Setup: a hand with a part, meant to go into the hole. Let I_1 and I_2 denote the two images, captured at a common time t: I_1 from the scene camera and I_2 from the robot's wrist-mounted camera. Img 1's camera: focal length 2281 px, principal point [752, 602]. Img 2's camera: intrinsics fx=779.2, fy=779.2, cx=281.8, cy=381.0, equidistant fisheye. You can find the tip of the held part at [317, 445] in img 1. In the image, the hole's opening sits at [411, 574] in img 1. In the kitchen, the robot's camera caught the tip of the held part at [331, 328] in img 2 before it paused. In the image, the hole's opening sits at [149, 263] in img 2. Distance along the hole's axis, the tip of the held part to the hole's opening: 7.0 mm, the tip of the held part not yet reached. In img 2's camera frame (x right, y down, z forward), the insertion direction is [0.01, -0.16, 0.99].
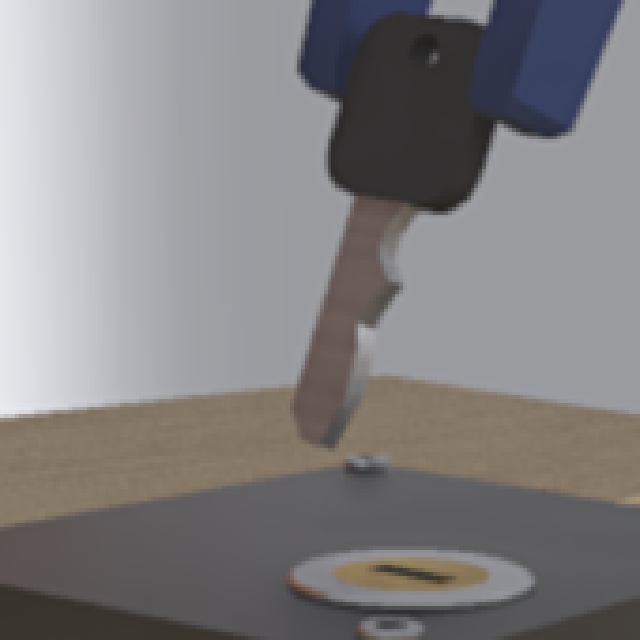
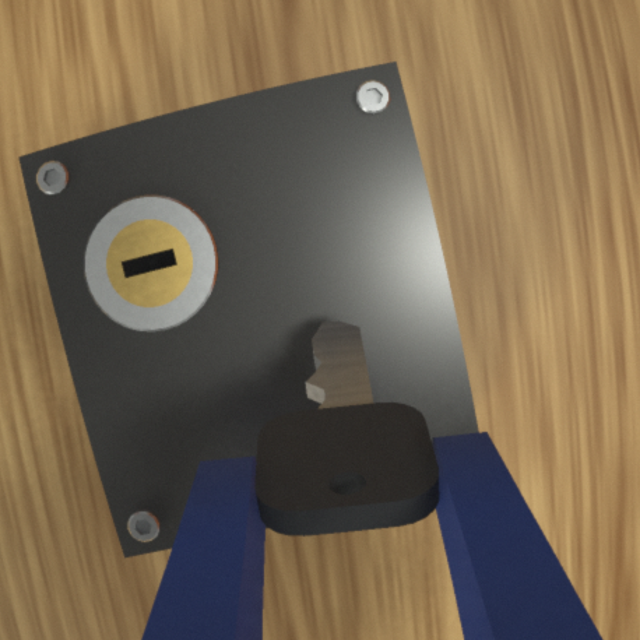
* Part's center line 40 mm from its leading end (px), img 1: [427, 80]
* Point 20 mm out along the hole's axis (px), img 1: [414, 360]
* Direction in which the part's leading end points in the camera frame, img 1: [-0.28, 0.96, -0.02]
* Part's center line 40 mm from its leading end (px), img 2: [347, 482]
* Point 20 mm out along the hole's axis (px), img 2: [124, 264]
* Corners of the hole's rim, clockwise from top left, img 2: [121, 261], [173, 248], [177, 265], [125, 278]
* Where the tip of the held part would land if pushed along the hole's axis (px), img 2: [328, 325]
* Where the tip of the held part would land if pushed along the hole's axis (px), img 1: [317, 511]

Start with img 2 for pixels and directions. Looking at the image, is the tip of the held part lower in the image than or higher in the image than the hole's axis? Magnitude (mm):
Lower, 10.3 mm

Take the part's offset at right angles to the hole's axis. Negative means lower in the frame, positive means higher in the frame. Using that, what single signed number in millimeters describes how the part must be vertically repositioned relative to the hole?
+10.3 mm

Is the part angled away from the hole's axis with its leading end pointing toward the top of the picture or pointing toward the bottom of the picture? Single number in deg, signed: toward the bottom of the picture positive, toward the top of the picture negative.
-19.8

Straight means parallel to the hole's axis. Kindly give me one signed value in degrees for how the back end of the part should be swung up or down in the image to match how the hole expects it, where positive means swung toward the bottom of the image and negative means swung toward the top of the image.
-19.8°

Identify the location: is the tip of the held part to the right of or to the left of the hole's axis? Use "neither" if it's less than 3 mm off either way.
Right

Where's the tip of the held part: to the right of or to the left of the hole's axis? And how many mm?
Right, 29.5 mm

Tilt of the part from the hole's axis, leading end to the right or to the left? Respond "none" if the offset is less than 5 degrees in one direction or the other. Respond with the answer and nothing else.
none

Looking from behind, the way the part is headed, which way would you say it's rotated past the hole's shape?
Clockwise.

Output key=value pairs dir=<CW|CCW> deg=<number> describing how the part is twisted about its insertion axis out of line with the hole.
dir=CW deg=6.3
